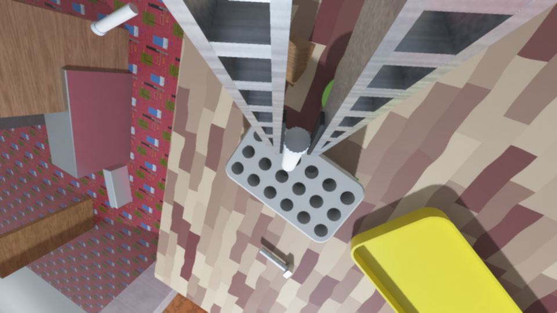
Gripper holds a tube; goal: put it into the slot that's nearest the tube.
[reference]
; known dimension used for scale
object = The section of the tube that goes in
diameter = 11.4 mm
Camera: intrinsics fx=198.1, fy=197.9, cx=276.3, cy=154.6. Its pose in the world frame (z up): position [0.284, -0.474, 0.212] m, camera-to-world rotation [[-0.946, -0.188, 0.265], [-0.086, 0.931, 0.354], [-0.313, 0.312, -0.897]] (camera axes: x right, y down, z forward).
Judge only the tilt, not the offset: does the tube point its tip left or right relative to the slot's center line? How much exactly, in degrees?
left, 9 degrees
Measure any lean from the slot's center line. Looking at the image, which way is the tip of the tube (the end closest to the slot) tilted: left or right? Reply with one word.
left
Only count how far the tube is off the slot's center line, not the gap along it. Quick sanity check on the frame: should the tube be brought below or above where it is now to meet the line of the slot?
Above
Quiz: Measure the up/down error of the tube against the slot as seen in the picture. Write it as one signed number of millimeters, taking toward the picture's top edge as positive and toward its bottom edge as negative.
-3 mm
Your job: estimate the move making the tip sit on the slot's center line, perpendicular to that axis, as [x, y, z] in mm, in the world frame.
[-3.4, -3.9, -1.4]
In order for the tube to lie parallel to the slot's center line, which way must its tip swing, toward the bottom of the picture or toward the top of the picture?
up
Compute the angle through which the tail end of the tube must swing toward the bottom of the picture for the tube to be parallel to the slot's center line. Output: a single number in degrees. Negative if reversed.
19
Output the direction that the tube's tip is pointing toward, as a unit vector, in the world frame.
[0.22, 0.56, -0.80]
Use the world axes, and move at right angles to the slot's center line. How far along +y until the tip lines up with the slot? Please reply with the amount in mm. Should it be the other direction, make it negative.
-4
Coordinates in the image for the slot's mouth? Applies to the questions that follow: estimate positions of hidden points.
[294, 159]
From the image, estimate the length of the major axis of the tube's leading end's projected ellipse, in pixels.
12 px
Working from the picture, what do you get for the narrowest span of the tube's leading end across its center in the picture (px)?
12 px
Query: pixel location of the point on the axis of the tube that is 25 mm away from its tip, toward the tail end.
[290, 158]
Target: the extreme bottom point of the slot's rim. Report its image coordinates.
[293, 166]
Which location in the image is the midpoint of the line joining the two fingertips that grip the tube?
[294, 148]
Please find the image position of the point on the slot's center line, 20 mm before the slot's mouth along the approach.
[292, 162]
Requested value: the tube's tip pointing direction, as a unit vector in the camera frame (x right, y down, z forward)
[-0.01, 0.23, 0.97]
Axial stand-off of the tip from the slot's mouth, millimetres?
Can't tell exactly when looking along the axis: probably 0 to 13 mm. A look from the side would help.
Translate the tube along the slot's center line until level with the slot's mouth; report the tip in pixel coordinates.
[289, 163]
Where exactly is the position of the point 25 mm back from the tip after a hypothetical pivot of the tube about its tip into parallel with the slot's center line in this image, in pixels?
[284, 169]
